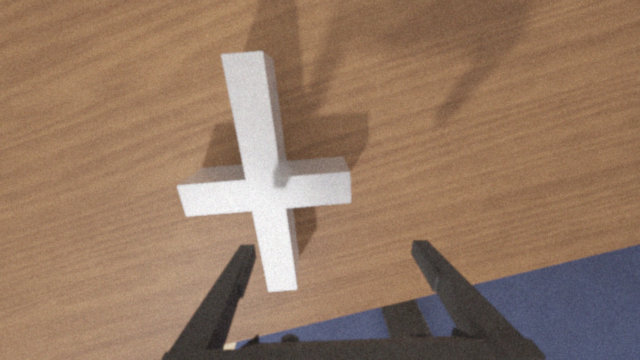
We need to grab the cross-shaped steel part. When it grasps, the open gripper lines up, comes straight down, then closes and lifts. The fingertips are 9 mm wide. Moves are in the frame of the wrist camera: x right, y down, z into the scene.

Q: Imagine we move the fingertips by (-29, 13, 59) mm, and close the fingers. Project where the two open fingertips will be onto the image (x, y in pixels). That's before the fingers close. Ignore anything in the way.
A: (238, 245) and (344, 242)

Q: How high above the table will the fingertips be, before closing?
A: 12 mm

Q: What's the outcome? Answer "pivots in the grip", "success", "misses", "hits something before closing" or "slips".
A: pivots in the grip

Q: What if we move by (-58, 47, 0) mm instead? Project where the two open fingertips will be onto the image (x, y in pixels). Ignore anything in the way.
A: (145, 340) and (302, 334)

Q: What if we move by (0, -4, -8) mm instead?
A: (251, 247) and (417, 242)
